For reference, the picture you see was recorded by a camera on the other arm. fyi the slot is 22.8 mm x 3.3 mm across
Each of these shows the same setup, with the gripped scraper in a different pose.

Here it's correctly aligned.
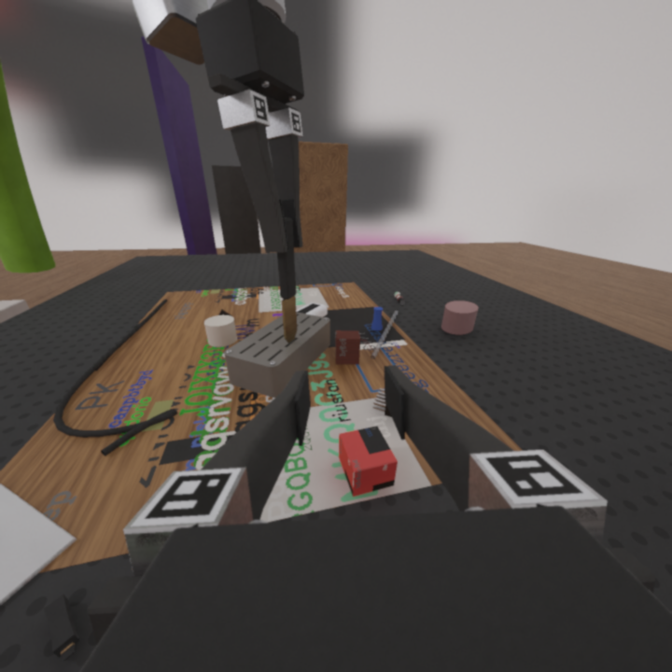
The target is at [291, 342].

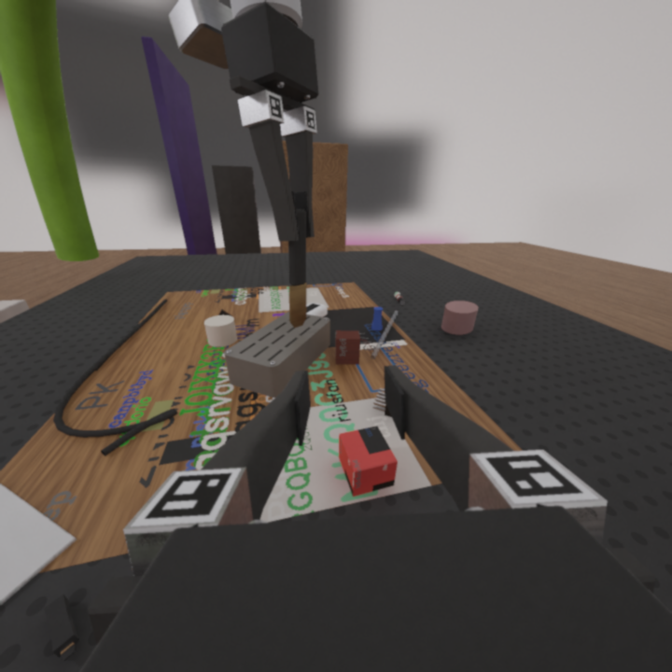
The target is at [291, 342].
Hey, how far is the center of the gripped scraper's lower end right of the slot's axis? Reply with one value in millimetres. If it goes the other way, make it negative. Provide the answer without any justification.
8.2
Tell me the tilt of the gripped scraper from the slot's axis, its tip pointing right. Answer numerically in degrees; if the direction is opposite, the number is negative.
-2
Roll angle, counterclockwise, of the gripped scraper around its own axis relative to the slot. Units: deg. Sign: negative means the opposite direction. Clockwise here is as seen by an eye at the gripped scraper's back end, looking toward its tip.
-21
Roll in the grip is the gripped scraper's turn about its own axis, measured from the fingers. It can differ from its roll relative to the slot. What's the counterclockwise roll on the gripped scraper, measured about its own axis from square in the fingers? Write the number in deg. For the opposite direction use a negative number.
-16
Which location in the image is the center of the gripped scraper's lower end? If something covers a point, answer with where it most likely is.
[298, 326]
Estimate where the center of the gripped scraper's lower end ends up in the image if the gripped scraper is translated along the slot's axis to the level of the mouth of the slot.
[298, 332]

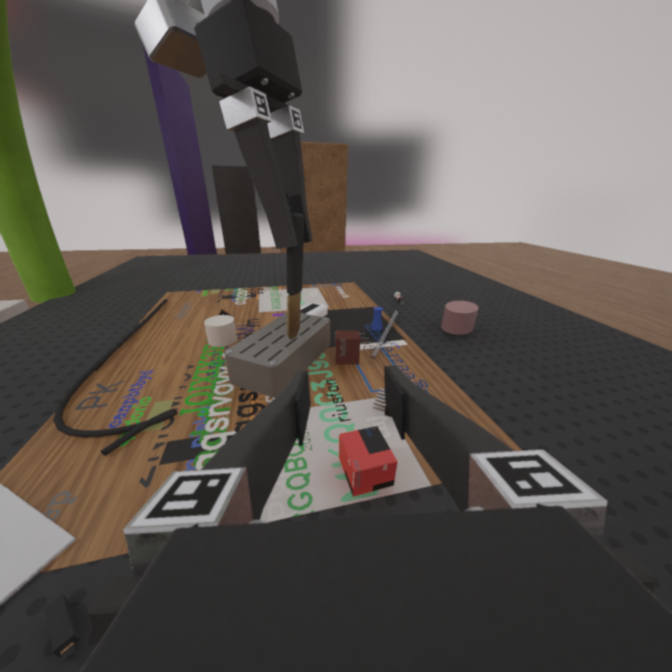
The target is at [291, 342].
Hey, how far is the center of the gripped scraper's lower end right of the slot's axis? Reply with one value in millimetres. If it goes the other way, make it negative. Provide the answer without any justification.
2.3
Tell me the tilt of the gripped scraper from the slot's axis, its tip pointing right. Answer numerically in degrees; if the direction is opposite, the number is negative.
-4
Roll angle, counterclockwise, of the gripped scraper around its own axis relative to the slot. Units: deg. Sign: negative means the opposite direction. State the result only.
0
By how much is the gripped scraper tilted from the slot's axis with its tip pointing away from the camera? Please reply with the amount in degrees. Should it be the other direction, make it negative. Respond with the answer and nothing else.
-1
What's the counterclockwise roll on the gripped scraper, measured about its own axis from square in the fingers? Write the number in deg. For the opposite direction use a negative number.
0
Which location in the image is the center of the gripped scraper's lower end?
[293, 337]
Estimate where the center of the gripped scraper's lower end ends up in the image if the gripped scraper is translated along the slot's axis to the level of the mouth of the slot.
[293, 342]
